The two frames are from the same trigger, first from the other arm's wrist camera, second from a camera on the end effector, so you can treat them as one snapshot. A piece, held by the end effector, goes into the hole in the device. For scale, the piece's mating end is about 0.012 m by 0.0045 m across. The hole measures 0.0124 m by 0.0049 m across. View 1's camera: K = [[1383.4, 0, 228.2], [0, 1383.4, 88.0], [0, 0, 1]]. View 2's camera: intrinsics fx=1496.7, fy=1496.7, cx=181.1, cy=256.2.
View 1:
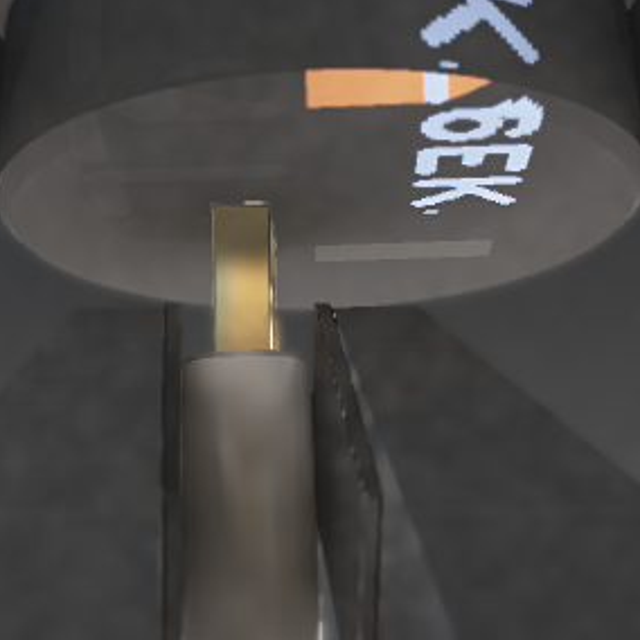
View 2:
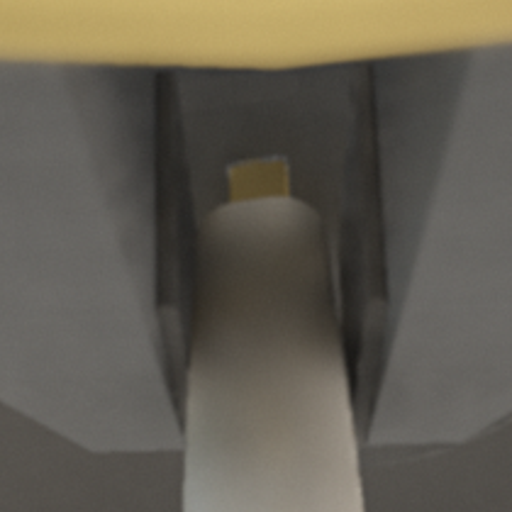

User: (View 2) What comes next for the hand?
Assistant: It's lined up and straight, so guide it straight in.
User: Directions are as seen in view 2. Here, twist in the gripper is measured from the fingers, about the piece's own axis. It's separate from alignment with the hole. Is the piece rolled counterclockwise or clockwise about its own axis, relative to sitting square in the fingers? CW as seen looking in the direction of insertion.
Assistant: counterclockwise
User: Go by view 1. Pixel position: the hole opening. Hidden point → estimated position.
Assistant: x=244, y=227
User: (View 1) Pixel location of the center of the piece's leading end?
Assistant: x=244, y=229
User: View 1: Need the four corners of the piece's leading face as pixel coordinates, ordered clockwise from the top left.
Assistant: x=211, y=205, x=268, y=203, x=275, y=251, x=222, y=253
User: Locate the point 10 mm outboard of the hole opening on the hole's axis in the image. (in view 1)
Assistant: x=247, y=348
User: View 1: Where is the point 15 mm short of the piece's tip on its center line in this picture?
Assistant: x=249, y=414
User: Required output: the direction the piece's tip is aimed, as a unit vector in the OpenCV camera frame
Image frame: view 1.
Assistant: [-0.02, -0.91, 0.42]
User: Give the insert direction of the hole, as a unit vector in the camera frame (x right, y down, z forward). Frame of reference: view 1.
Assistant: [-0.01, -0.91, 0.42]
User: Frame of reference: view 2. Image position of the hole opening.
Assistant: x=267, y=226
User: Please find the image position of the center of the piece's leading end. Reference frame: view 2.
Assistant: x=267, y=227
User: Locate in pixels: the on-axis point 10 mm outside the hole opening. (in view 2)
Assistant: x=269, y=286
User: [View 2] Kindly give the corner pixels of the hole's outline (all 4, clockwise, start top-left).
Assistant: x=226, y=163, x=286, y=154, x=306, y=287, x=249, y=295
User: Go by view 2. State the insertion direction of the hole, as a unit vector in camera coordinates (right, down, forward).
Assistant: [0.03, -0.47, 0.88]
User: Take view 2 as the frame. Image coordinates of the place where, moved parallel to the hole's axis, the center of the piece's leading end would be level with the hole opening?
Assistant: x=267, y=226
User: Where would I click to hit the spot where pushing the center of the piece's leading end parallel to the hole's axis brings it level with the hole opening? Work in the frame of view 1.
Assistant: x=244, y=227
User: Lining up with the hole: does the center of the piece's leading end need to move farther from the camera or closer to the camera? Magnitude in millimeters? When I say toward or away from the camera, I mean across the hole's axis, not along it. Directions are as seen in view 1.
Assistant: 0 mm
